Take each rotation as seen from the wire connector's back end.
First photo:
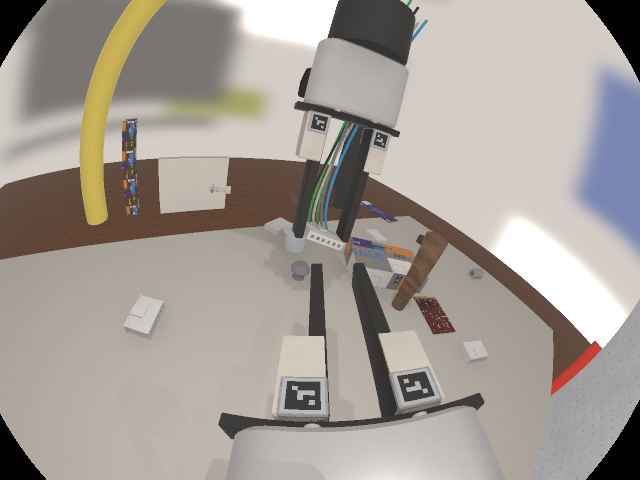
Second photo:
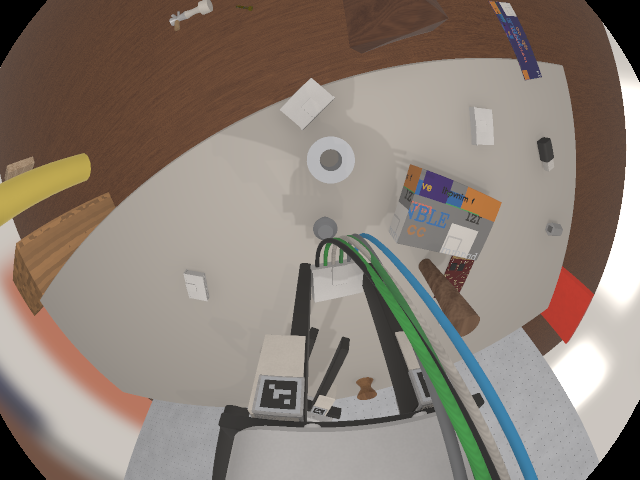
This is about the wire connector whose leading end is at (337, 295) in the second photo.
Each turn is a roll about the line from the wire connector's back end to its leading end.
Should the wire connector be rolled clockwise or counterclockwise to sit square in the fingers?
clockwise
